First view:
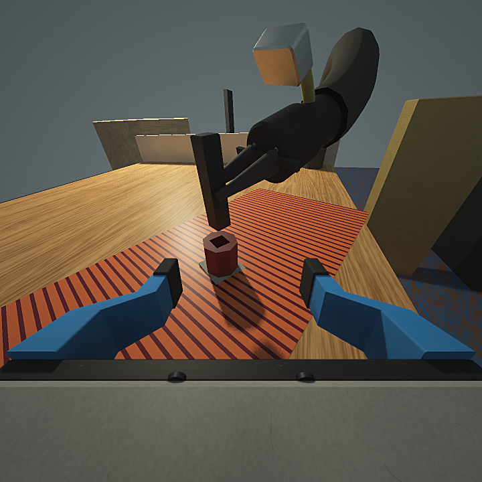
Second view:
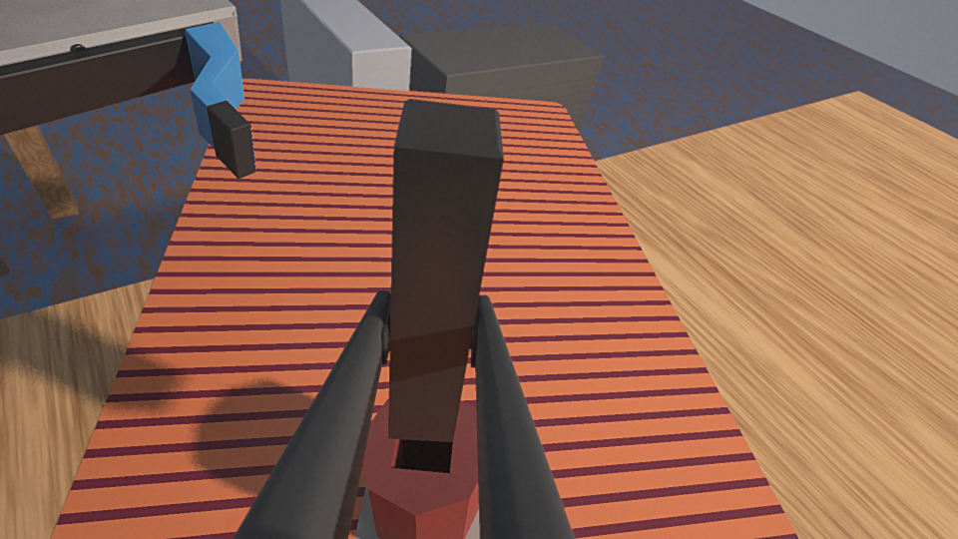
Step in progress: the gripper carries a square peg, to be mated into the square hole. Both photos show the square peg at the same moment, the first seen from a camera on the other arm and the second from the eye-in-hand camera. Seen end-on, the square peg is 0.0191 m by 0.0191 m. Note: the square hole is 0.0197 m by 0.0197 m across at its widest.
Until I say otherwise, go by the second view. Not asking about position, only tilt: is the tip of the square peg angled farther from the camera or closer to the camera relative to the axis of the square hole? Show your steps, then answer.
Tip at (422, 414)
50 mm back along its center line: (433, 300)
If it were straight, that would be at (422, 308)
The difference has a component of 8.3 px farther from the camera
At about 3.09 px/mm, that's 8.3 / 3.09 = 2.7 mm
Its tail end leans asin(2.7 / 50) = 3° that way, so its tip points closer to the camera
=> Closer
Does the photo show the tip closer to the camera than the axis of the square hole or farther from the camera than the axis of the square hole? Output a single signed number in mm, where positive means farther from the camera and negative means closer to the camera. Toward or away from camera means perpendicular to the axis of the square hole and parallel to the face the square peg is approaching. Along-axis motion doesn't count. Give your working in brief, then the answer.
The second view: tip at (422, 414), square hole at (424, 442)
The first view: tip at (219, 225), square hole at (219, 241)
Let g be the gap along the axis, d the offset away from the second view's camera, and s the offset to the right in the second view
s ≈ -0.5 mm
In the second view it looks 8.4 mm out along the axis: 0.45 g + 0.9 d = 8.4
In the first view it looks 18.7 mm out along the axis: 0.79 g - 0.37 d + 0.49 s = 18.7
Solving: g = 23.0 mm, d = -2.2 mm
=> -2.2
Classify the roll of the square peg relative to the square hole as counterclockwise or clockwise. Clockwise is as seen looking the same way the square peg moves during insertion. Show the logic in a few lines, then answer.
Across its tip, its midline runs from (395, 412) to (449, 415)
Matched to the square hole, that would run from (395, 410) to (449, 417)
So it's rolled about 4° counterclockwise
=> Counterclockwise
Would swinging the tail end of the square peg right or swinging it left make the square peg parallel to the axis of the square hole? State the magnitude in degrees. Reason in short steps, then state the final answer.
Tip at (422, 414)
50 mm back along its center line: (433, 300)
If it were straight, that would be at (422, 308)
The difference has a component of 11.3 px right
At about 4.13 px/mm, that's 11.3 / 4.13 = 2.7 mm
Its tail end leans asin(2.7 / 50) = 3° that way, so its tip points left
=> 3° left
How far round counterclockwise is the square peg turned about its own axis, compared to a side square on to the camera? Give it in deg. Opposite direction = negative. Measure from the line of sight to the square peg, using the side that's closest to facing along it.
1
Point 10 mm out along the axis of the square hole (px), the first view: (219, 235)
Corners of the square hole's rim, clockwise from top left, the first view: (209, 240), (221, 235), (230, 242), (217, 248)
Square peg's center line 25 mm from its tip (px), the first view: (216, 207)
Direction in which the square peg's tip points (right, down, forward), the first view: [0.07, 0.79, 0.61]
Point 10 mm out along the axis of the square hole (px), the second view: (424, 428)
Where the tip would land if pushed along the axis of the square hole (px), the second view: (422, 448)
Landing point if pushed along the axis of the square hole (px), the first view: (221, 240)
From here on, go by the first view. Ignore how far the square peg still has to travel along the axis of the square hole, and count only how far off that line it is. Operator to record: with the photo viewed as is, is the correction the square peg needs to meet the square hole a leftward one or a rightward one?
Leftward
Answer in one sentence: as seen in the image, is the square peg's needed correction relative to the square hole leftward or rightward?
Its needed correction is leftward.
